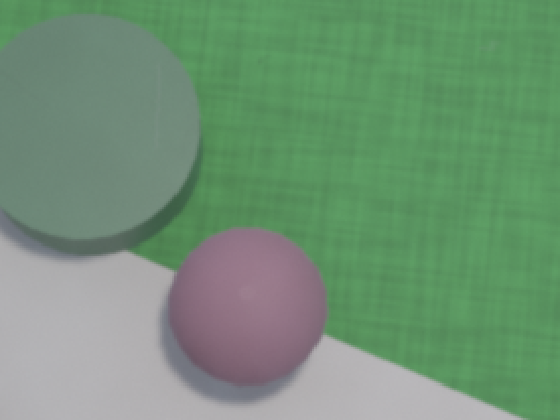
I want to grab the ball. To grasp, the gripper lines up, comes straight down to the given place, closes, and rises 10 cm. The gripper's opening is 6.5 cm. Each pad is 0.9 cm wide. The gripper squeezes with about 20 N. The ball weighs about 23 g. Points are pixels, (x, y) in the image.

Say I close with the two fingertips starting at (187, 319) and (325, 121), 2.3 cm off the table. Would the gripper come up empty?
Yes.
